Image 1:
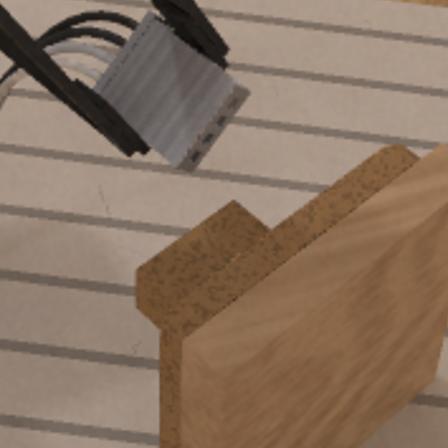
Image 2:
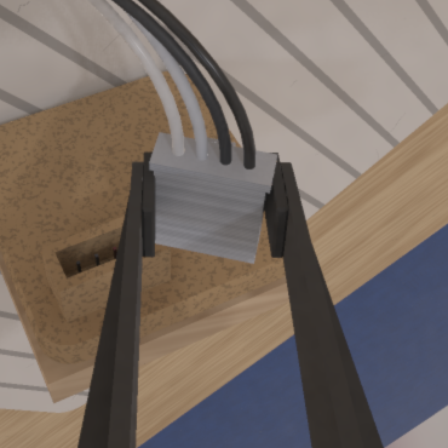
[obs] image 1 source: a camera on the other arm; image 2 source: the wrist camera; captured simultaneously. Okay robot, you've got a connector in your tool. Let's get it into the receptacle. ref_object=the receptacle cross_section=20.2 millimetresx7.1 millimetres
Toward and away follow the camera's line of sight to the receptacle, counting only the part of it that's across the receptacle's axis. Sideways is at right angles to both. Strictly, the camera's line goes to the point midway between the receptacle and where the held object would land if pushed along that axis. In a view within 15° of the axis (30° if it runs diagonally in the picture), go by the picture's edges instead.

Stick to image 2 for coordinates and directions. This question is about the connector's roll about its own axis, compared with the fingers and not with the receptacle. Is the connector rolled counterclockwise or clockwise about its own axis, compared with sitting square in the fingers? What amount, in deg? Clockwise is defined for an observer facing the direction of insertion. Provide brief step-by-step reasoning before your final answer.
Across its leading end, its midline runs from (159, 230) to (256, 250)
Square in the fingers, that would run from (157, 240) to (257, 240)
So it's rolled about 14° clockwise
=> clockwise, 14°
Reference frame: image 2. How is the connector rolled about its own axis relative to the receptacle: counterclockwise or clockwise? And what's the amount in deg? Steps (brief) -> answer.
Across its leading end, its midline runs from (159, 230) to (256, 250)
Matched to the receptacle, that would run from (162, 258) to (251, 223)
So it's rolled about 39° clockwise
=> clockwise, 39°
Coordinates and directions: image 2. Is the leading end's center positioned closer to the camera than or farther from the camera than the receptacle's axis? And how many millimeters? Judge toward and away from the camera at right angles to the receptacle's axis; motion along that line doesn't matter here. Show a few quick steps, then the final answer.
Image 2: leading end at (207, 240), receptacle at (105, 247)
Image 1: leading end at (214, 129), receptacle at (185, 253)
Let g be the gap along the axis, d the offset away from image 2's camera, and s the offset to the right in image 2
s ≈ 21.0 mm
In image 2 it looks -1.1 mm out along the axis: 0.55 g + 0.83 d - 0.09 s = -1.1
In image 1 it looks 11.2 mm out along the axis: 0.89 g - 0.45 d - 0.04 s = 11.2
Solving: g = 10.5 mm, d = -6.0 mm
=> closer, 6.0 mm
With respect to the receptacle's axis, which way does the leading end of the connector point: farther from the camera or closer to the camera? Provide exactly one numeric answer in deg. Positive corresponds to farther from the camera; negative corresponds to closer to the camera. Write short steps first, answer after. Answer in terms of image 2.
If it were straight, the connector would be seen about 34° from end-on
It's seen about 34° from end-on
Its back end leans 34 - 34 = 0°
=> 0
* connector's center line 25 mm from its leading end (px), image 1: (128, 60)
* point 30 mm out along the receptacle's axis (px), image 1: (82, 164)
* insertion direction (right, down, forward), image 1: [0.71, 0.57, -0.41]
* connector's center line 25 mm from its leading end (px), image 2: (213, 160)
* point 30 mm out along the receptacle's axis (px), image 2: (94, 158)
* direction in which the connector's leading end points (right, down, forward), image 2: [-0.02, 0.61, 0.79]
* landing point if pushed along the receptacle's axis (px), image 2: (205, 268)
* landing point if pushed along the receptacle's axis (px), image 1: (252, 160)
